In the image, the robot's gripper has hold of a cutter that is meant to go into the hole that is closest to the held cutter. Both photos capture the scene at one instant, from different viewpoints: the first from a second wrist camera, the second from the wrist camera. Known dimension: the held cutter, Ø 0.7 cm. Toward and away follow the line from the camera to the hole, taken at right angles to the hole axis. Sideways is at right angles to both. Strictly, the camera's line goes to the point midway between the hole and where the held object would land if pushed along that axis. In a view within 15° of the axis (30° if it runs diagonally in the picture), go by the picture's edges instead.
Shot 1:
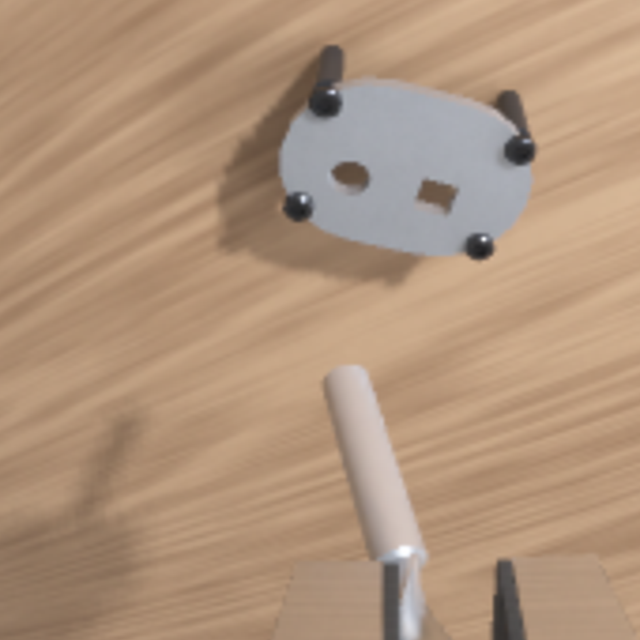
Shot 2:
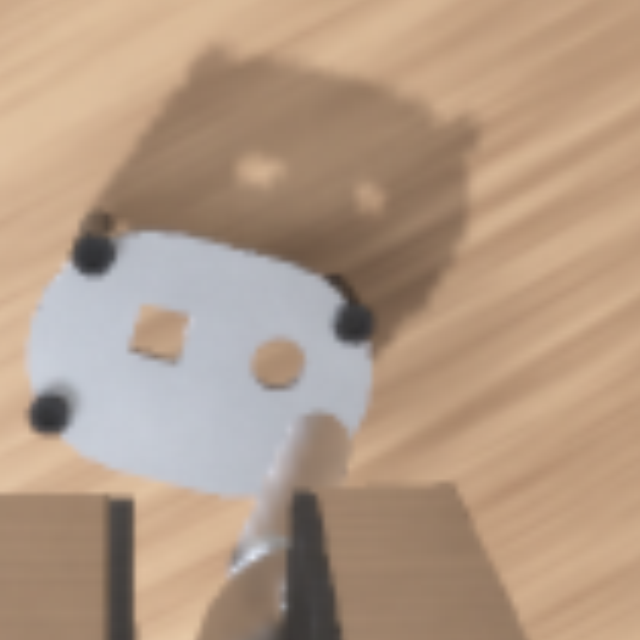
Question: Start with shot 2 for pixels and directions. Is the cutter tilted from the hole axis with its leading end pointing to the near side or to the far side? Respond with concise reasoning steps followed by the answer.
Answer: Leading end at (319, 442)
30 mm back along its center line: (275, 562)
If it were straight, that would be at (365, 564)
The difference has a component of 29.0 px to the near side
At about 10.98 px/mm, that's 29.0 / 10.98 = 2.6 mm
Its tail end leans asin(2.6 / 30) = 5° that way, so its leading end points to the far side
=> far side

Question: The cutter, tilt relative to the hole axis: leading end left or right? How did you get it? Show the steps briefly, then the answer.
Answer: Leading end at (319, 442)
30 mm back along its center line: (275, 562)
If it were straight, that would be at (365, 564)
The difference has a component of 83.6 px left
At about 12.38 px/mm, that's 83.6 / 12.38 = 6.8 mm
Its tail end leans asin(6.8 / 30) = 13° that way, so its leading end points right
=> right

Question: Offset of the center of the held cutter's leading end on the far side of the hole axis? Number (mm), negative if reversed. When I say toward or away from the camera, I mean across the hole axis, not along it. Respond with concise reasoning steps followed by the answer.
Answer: Shot 2: leading end at (319, 442), hole at (278, 364)
Shot 1: leading end at (344, 378), hole at (350, 178)
Let g be the gap along the axis, d the offset away from shot 2's camera, and s the offset to the right in shot 2
s ≈ 1.2 mm
In shot 2 it looks 8.8 mm out along the axis: 0.3 g + 0.95 d - 0.01 s = 8.8
In shot 1 it looks 29.0 mm out along the axis: 0.54 g - 0.76 d + 0.37 s = 29.0
Solving: g = 45.6 mm, d = -5.1 mm
=> -5.1
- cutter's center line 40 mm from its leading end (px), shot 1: (416, 615)
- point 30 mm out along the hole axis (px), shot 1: (342, 283)
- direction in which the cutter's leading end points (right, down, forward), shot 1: [-0.26, -0.67, 0.70]
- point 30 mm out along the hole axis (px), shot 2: (305, 439)
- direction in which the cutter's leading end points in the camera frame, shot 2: [0.22, -0.12, 0.97]
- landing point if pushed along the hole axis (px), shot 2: (274, 327)
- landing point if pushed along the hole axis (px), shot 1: (354, 201)
